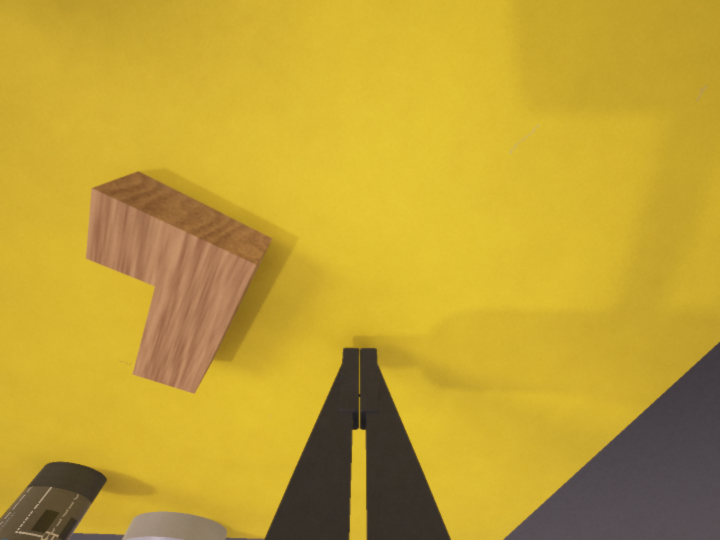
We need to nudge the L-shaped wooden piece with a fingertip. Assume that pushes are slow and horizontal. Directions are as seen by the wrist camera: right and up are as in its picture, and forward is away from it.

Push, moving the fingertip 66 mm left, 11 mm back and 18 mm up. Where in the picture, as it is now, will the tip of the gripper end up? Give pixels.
[202, 321]

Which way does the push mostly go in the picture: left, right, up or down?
left

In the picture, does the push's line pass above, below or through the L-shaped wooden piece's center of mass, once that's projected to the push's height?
Below it

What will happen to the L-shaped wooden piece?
It slides, and turns clockwise by about 25° (seen from above).

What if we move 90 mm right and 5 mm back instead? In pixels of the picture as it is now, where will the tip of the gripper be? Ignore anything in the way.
[565, 361]

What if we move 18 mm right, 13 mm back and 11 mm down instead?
[403, 393]

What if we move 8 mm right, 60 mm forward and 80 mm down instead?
[371, 448]
